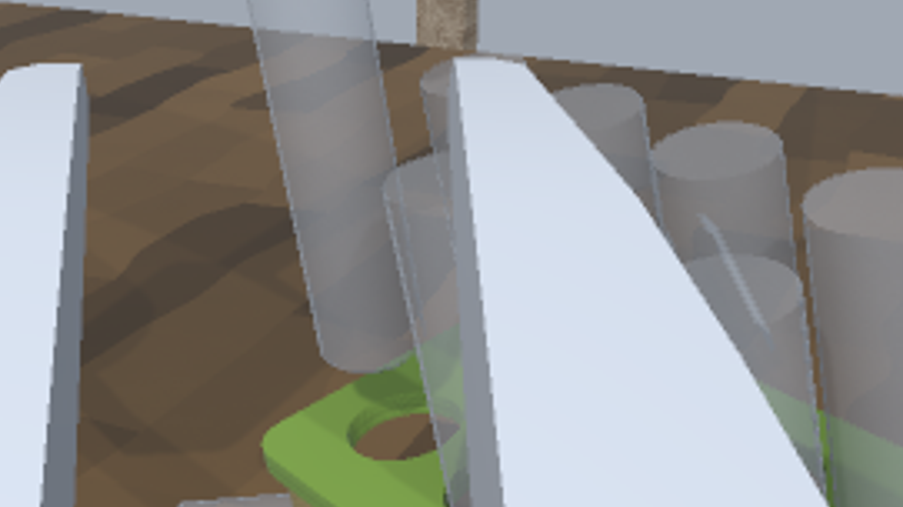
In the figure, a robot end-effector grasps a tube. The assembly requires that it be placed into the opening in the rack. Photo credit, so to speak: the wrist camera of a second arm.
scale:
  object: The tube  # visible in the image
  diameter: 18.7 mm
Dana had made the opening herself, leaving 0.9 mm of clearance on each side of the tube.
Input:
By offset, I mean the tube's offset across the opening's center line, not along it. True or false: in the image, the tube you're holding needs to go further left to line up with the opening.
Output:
False
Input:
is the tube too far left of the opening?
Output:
yes
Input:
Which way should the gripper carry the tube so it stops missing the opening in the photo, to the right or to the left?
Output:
It should carry it to the right.
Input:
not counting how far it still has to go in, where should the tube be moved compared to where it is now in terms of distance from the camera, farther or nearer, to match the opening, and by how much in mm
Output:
nearer, 4 mm
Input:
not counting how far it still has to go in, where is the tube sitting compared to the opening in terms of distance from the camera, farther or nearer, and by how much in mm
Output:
farther, 4 mm
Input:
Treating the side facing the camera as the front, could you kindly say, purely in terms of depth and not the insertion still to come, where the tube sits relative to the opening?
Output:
Behind it
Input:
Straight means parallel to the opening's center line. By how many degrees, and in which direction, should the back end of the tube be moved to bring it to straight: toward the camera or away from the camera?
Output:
6°, away from the camera
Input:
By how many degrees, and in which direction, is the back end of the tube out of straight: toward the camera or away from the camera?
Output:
6°, toward the camera
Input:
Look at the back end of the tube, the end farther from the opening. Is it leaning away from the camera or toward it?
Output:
Toward it
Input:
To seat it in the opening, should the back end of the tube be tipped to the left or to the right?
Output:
left
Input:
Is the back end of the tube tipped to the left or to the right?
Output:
right
